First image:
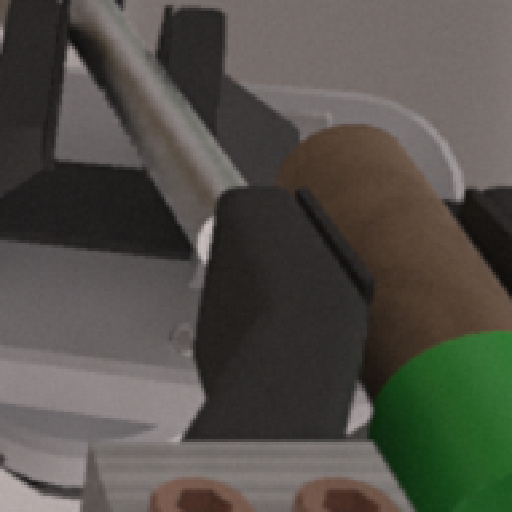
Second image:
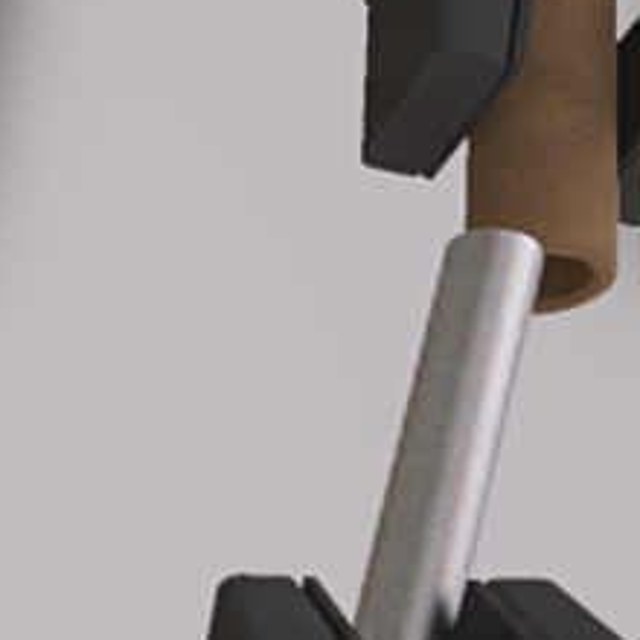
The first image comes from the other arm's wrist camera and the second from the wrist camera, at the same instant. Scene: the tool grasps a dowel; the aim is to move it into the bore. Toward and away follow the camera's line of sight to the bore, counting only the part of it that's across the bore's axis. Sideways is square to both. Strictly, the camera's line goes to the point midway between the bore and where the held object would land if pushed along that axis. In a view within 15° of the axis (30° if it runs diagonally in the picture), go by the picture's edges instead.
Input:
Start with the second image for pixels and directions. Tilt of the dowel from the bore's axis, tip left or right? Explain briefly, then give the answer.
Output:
Tip at [493, 254]
30 mm back along its center line: [419, 563]
If it were straight, that would be at [487, 571]
The difference has a component of 67.6 px left
At about 13.37 px/mm, that's 67.6 / 13.37 = 5.1 mm
Its back end leans asin(5.1 / 30) = 10° that way, so its tip points right
Final answer: right

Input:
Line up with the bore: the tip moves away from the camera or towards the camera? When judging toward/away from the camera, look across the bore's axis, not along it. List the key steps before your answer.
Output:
The second image: tip at [493, 254], bore at [538, 283]
The first image: tip at [236, 238], bore at [342, 182]
Let g be the gap along the axis, d the offset away from the second image's camera, and s the offset to the right in the second image
s ≈ -3.7 mm
In the second image it looks -2.9 mm out along the axis: 0.86 g + 0.5 d + 0.01 s = -2.9
In the first image it looks -11.6 mm across the axis (right is positive): 0.88 d + 0.48 s = -11.6
Solving: g = 3.2 mm, d = -11.2 mm
Final answer: away
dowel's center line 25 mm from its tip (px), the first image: [161, 126]
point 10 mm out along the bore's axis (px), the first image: [317, 138]
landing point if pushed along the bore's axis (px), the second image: [493, 222]
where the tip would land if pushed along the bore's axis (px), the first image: [242, 254]
